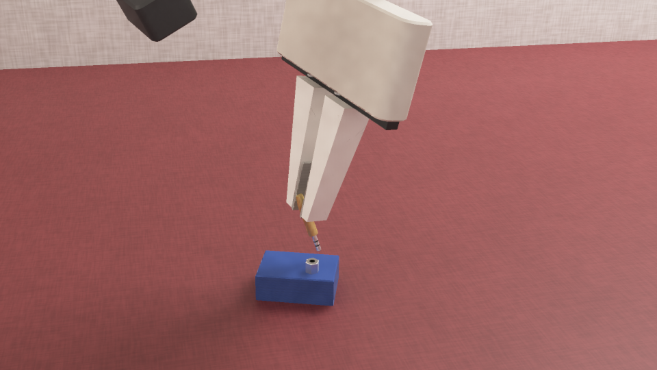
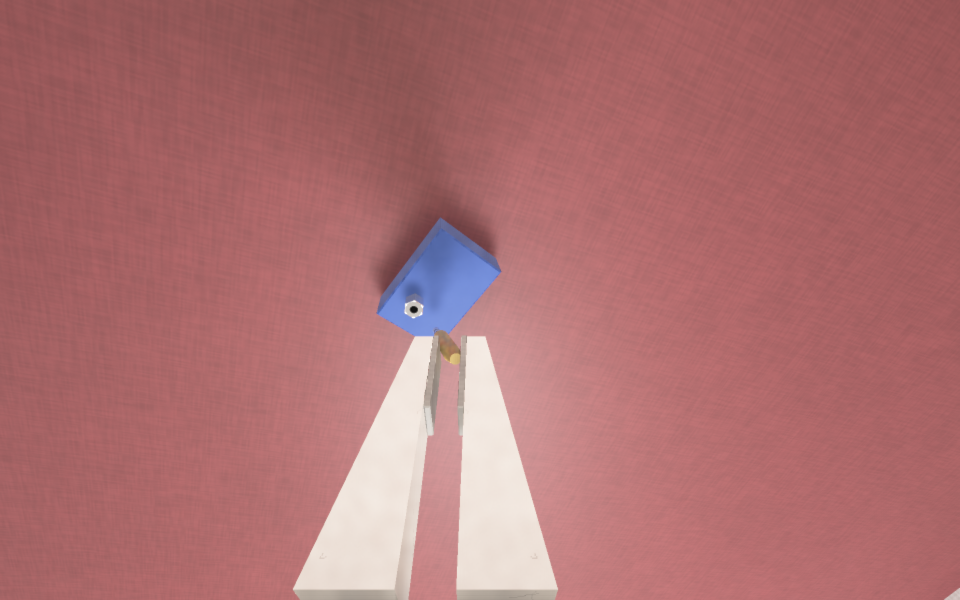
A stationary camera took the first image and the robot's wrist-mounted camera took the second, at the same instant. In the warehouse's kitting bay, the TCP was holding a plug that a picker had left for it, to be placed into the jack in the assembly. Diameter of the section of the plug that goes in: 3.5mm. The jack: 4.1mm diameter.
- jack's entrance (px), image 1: x=312, y=261
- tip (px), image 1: x=319, y=250
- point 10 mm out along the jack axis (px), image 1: x=312, y=248
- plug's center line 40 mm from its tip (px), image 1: x=302, y=203
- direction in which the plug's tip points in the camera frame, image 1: [0.30, 0.87, 0.38]
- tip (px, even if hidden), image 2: x=435, y=330
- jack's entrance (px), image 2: x=413, y=309
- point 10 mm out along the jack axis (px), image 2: x=413, y=319
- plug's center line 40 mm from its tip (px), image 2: x=452, y=354
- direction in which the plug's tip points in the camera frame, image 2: [-0.27, -0.17, 0.95]
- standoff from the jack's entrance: 0.5 mm
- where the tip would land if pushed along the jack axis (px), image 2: x=435, y=329
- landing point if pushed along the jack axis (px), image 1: x=319, y=250
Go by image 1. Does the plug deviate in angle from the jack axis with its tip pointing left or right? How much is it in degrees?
right, 18°
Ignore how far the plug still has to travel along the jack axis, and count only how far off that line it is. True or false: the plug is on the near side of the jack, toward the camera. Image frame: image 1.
False
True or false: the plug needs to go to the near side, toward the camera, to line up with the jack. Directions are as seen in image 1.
True
